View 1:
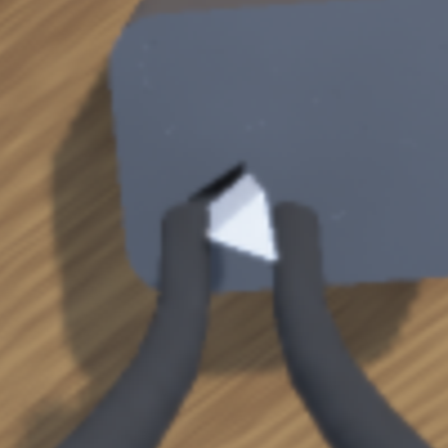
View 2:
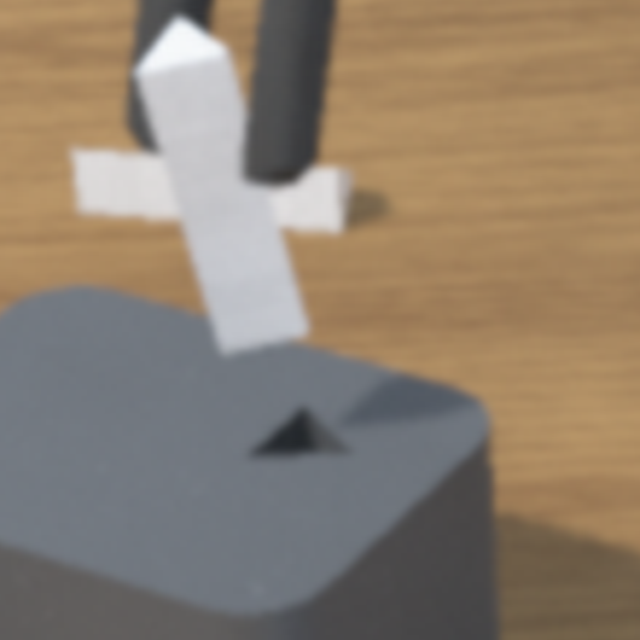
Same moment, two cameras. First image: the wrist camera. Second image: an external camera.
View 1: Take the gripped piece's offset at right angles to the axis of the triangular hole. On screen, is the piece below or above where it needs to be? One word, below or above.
above
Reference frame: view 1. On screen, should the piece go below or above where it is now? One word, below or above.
below
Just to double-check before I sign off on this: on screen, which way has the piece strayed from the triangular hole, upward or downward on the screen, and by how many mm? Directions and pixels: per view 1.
Upward, 1.9 mm
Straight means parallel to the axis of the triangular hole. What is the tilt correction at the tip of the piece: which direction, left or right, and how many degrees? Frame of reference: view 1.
Right, 4°
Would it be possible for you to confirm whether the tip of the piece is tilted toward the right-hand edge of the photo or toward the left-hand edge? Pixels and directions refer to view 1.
It is tilted toward the left-hand edge.
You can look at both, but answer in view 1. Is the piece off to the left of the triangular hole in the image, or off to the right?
It's off to the right.
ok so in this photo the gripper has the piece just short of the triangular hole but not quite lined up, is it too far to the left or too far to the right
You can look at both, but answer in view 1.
too far to the right
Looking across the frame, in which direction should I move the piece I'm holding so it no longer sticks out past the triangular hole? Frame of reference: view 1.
To the left.
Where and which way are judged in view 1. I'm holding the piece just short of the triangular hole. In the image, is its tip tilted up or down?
Down
